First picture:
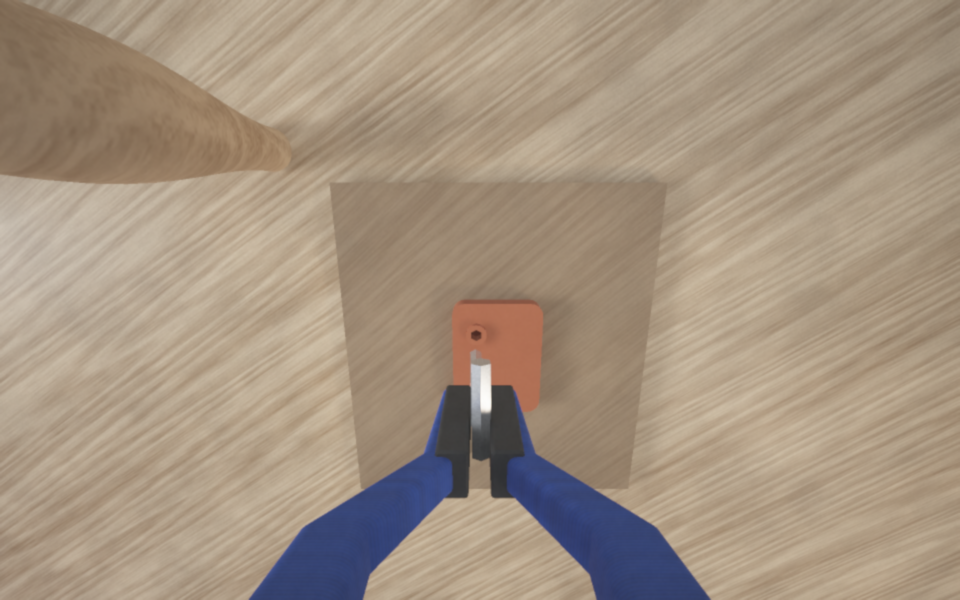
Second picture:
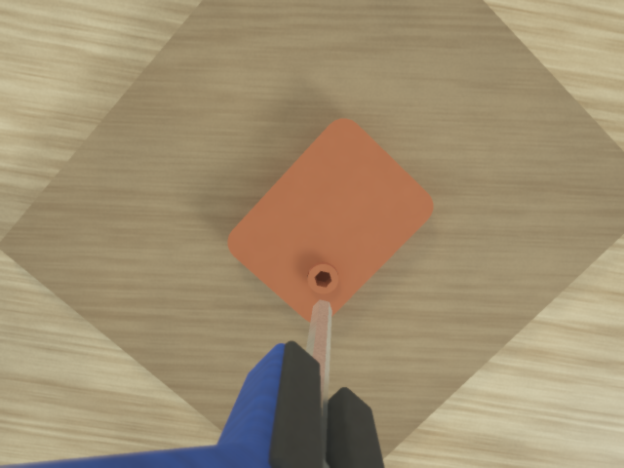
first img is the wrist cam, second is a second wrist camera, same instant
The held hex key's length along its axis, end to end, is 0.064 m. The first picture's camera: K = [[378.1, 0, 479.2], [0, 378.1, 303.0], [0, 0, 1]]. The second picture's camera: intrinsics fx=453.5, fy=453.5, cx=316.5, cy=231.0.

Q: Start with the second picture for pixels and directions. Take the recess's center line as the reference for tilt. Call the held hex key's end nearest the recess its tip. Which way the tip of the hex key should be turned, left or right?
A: It should be turned to the left.

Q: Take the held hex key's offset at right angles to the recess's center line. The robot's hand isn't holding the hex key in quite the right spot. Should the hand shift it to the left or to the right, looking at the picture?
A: It should shift it to the right.

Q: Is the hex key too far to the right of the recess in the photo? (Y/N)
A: N

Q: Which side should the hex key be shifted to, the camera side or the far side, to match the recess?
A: The camera side, 0.7 mm.

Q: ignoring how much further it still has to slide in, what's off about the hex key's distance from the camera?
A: it's too far
